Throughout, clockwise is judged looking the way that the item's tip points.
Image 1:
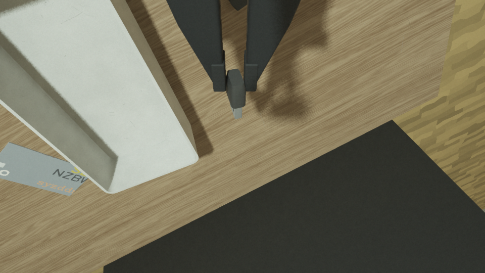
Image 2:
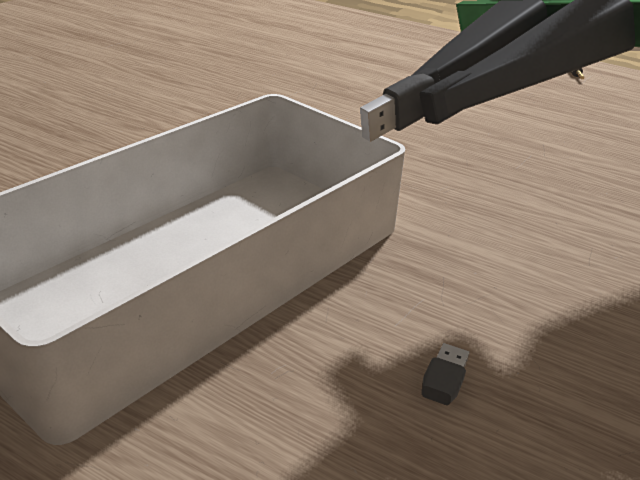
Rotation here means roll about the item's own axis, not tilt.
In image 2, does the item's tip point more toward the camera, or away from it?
toward
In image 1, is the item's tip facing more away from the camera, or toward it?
away
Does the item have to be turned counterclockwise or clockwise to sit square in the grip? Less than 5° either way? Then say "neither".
clockwise
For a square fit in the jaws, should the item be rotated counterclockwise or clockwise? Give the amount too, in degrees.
clockwise, 15°
